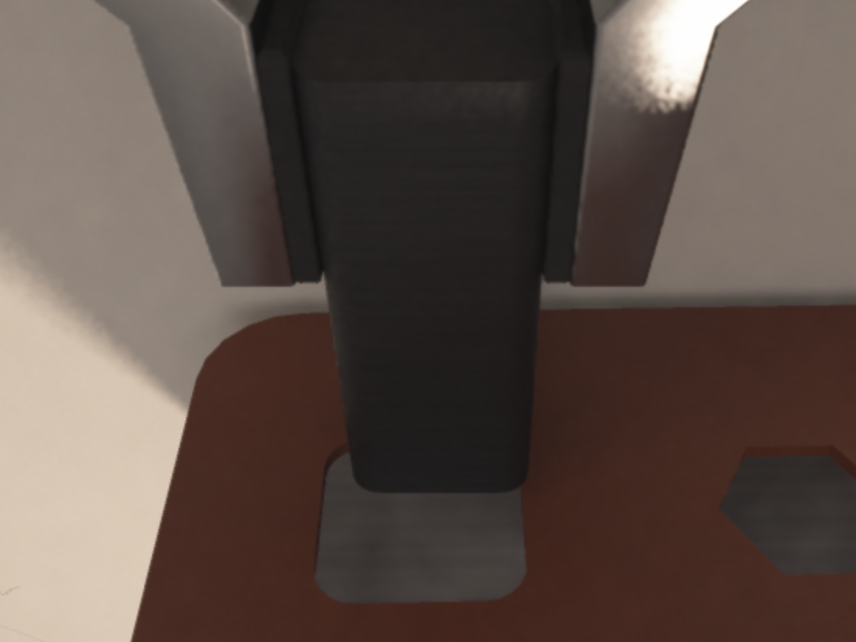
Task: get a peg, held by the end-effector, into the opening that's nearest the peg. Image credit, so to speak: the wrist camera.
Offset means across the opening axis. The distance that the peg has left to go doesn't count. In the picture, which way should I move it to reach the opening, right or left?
left
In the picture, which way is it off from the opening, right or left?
right
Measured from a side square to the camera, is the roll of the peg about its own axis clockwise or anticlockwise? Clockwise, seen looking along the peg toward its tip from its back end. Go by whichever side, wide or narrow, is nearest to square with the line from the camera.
clockwise
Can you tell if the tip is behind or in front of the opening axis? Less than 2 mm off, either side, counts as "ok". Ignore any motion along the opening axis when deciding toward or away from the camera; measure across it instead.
behind
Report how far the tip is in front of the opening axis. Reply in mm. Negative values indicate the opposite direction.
-10.3
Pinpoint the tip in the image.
(441, 425)
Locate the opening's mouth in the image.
(421, 513)
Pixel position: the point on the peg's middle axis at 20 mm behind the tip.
(436, 281)
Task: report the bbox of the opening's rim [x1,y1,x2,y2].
[309, 435, 529, 604]
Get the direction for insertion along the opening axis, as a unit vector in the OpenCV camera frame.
[0.00, 0.68, 0.73]
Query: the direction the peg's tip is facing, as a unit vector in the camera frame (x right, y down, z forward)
[0.00, 0.68, 0.73]
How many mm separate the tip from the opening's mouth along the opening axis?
1.7 mm
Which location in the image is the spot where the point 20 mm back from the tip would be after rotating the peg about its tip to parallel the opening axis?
(436, 281)
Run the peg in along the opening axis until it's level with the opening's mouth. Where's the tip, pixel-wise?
(442, 436)
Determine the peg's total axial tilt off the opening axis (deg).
0
